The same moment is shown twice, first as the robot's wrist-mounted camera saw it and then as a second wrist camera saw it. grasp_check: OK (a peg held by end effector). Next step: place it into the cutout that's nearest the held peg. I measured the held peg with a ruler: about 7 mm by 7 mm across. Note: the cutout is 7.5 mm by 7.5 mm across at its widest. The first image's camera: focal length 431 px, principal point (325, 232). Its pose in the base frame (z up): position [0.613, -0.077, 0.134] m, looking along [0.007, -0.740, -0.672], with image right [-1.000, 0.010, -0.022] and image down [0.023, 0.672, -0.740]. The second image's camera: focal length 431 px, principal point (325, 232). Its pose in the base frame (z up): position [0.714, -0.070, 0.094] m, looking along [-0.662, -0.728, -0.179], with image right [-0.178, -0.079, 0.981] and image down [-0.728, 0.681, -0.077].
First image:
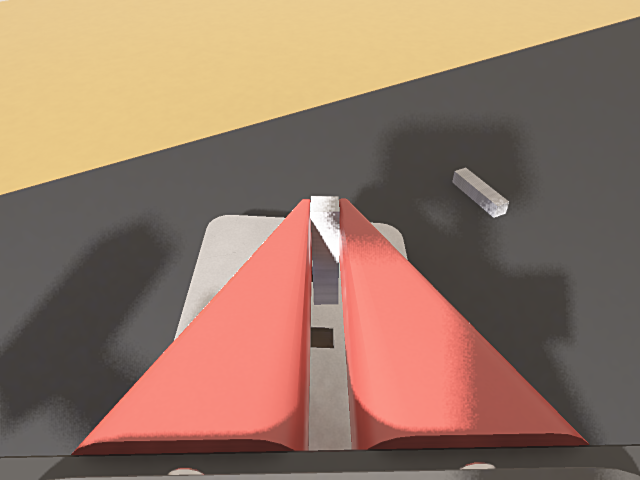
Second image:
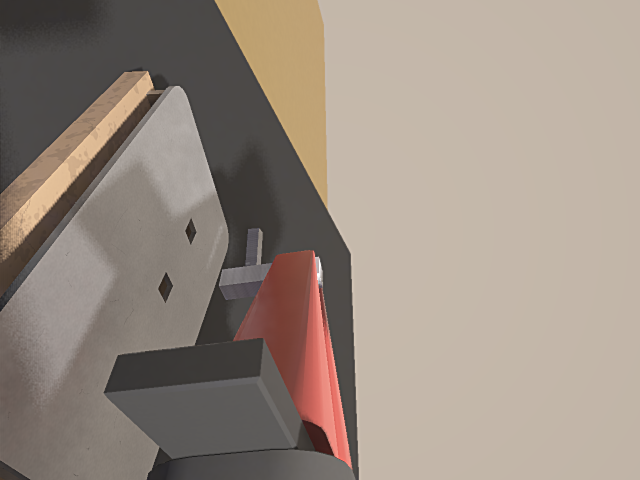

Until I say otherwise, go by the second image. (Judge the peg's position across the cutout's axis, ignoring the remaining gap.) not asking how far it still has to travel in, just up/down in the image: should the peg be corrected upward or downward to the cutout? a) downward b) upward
a
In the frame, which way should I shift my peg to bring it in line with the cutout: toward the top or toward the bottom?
bottom
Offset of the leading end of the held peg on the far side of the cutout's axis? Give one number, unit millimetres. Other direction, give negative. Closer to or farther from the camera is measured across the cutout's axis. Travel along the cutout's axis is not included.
0.5
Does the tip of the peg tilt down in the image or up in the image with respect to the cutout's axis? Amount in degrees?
8° down
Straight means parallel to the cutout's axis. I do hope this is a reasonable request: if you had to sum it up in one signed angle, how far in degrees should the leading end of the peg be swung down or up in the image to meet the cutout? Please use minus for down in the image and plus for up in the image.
+8°
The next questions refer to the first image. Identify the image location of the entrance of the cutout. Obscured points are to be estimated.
(322, 337)
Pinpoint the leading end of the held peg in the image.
(325, 295)
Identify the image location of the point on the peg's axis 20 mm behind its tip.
(325, 241)
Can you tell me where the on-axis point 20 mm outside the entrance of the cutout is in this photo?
(327, 297)
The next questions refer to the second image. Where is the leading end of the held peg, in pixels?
(224, 284)
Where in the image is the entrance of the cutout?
(166, 287)
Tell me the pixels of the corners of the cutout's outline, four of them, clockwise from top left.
(166, 271), (173, 285), (166, 303), (158, 288)
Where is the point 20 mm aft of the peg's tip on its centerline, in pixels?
(284, 277)
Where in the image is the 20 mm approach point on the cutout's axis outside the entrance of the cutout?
(225, 288)
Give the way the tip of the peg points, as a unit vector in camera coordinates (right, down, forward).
[-0.99, 0.14, 0.10]
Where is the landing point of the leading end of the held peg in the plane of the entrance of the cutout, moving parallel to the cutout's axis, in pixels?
(167, 284)
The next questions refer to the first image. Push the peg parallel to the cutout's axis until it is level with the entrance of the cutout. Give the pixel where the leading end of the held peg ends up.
(320, 334)
